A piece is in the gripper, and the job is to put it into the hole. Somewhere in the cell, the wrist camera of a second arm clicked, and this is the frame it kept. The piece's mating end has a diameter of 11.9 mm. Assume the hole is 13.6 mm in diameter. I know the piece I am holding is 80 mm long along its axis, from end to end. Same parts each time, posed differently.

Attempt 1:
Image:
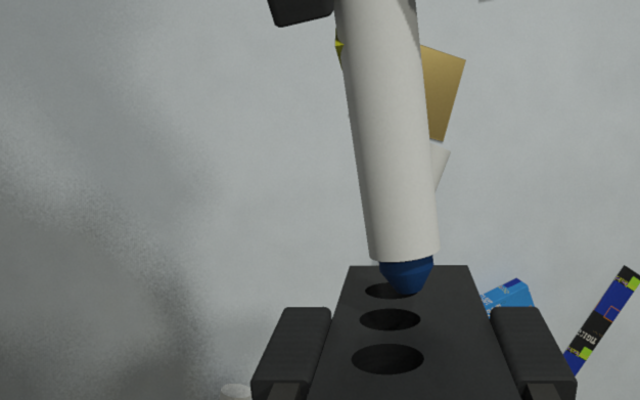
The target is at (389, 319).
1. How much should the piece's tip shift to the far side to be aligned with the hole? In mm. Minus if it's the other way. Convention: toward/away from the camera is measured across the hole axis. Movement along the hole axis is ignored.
-3.1

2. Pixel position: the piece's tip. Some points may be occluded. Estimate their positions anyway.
(409, 289)

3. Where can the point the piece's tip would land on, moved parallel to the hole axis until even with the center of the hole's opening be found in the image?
(409, 314)

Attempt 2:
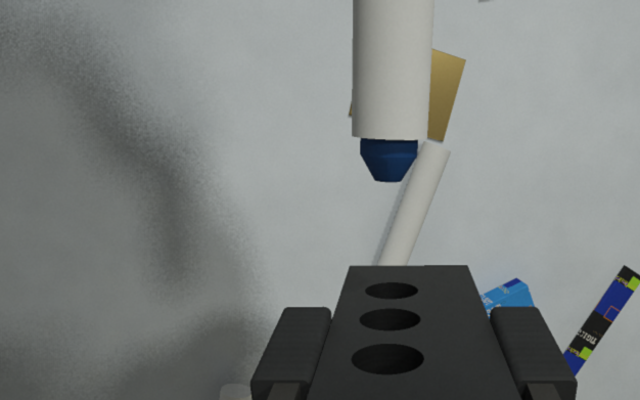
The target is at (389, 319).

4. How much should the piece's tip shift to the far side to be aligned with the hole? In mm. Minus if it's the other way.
-4.7

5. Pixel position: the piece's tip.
(387, 180)

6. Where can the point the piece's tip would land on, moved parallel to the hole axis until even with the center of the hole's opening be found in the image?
(389, 311)

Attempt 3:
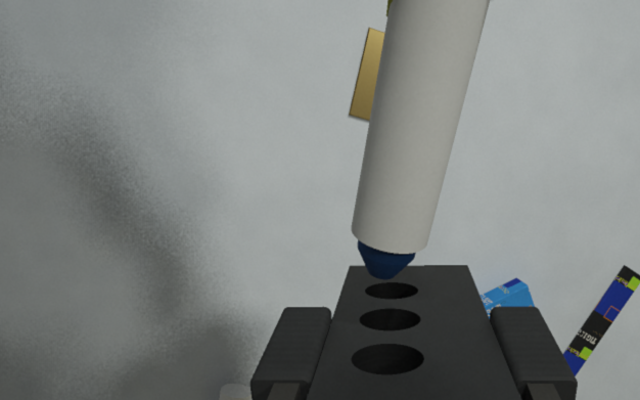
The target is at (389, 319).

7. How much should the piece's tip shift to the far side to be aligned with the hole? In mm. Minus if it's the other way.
+3.6

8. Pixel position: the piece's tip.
(381, 272)

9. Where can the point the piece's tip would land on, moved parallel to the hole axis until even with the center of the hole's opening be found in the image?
(382, 325)

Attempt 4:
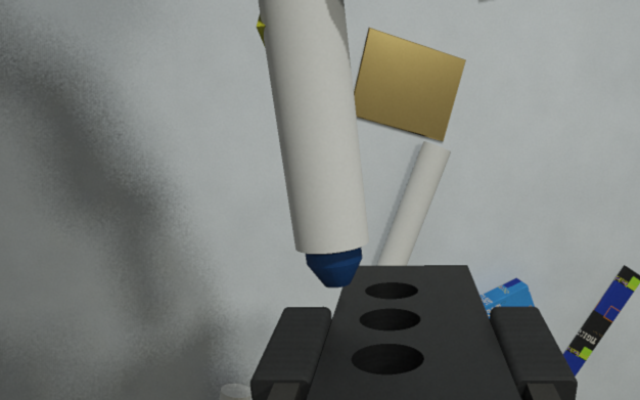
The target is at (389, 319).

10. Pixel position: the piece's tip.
(337, 284)

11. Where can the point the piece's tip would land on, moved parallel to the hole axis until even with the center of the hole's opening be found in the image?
(339, 319)

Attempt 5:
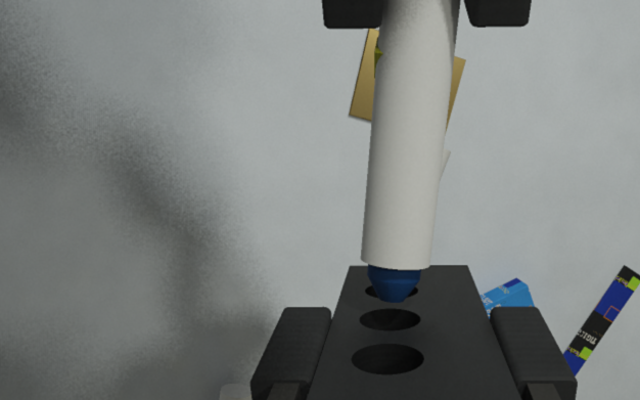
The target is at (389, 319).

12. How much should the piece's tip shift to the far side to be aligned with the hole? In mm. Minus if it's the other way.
-5.0

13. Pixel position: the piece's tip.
(391, 299)

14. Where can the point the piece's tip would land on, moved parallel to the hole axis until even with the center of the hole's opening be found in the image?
(391, 311)

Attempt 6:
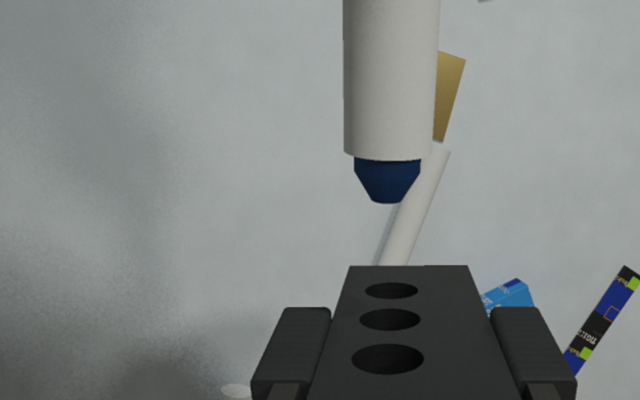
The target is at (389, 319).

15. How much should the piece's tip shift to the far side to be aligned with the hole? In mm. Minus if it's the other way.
+11.7

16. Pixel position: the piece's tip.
(386, 199)

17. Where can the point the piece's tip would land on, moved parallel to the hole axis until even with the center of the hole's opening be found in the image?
(388, 340)
